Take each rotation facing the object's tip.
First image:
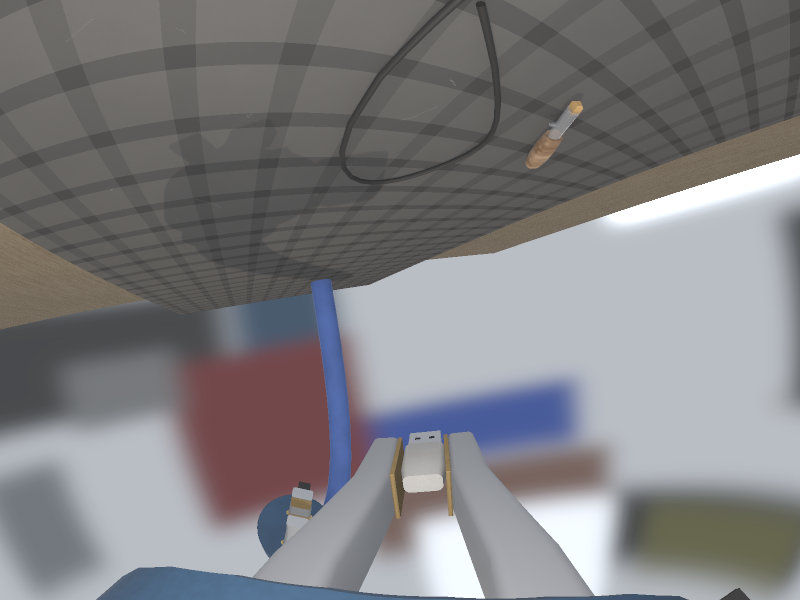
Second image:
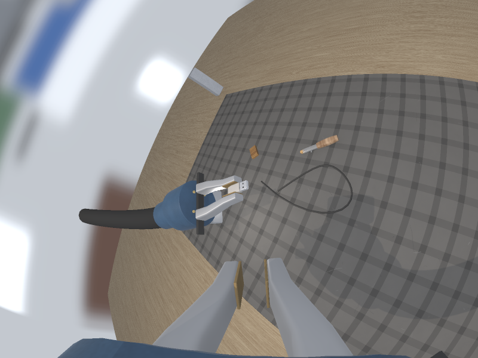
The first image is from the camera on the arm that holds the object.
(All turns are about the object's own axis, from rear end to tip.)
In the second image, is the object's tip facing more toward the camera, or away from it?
toward
